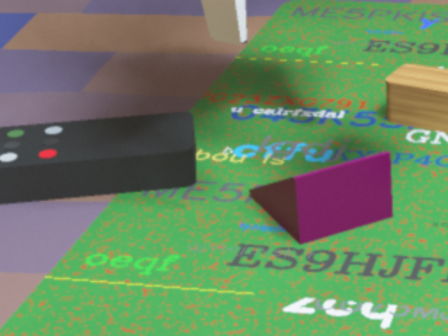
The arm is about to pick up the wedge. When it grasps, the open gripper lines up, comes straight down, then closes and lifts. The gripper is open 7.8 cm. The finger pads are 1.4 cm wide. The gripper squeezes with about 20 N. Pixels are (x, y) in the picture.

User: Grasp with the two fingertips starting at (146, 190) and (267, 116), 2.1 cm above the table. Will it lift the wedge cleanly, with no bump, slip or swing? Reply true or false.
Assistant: false
